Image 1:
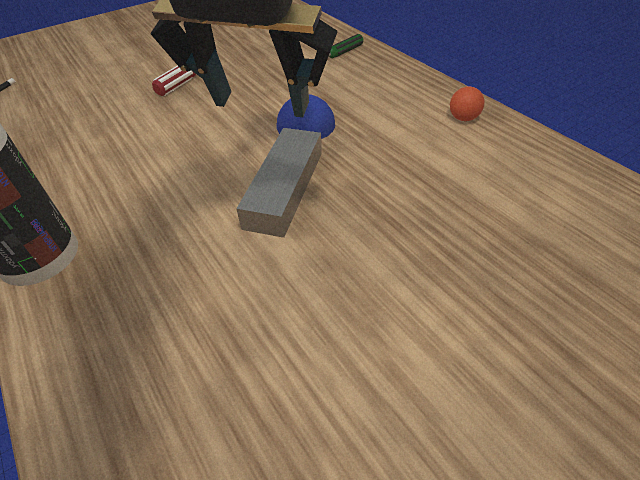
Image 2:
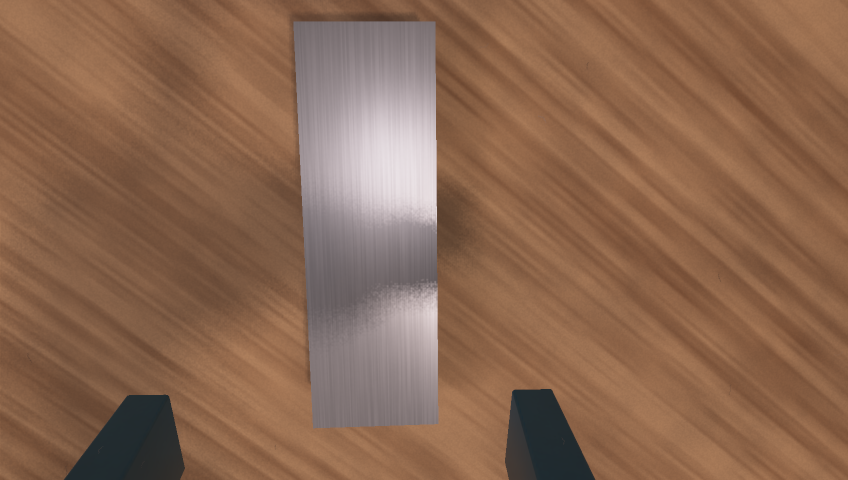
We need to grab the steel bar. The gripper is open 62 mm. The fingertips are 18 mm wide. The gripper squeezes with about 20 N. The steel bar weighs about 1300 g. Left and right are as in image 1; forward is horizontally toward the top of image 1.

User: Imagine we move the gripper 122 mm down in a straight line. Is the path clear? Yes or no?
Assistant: No
